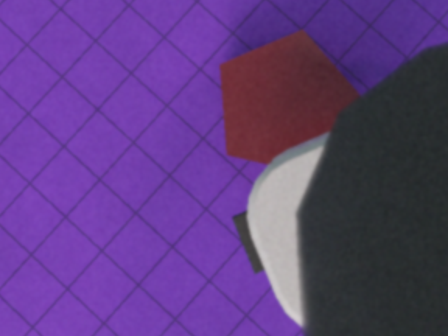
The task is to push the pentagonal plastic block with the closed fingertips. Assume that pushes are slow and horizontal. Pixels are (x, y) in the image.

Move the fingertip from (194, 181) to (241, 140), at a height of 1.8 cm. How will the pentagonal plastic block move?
It slides along with almost no turn.
